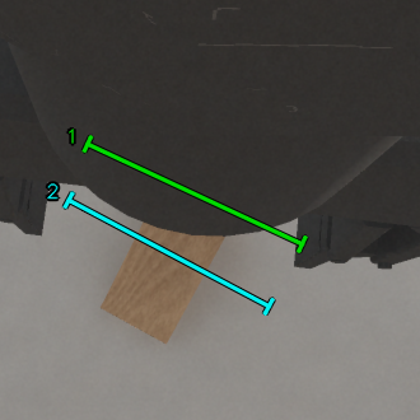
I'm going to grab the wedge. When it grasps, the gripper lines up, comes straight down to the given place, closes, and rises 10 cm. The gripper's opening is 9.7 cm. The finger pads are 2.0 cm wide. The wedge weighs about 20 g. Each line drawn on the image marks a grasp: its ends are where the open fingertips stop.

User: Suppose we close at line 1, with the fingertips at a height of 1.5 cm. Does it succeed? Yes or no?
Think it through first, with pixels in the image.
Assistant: Open fingertips: (87, 144) and (302, 244)
Way in: clear.
The fingers overlap it by 1.7 cm from their tips.
Width at the pads: 3.1 cm
Once gripped, the pads press on it head-on.
Weight: about 20 g
Center of mass: (177, 243), 1.9 cm horizontally from the middle of where it's gripped
The pads can hold that.
Answer: Yes
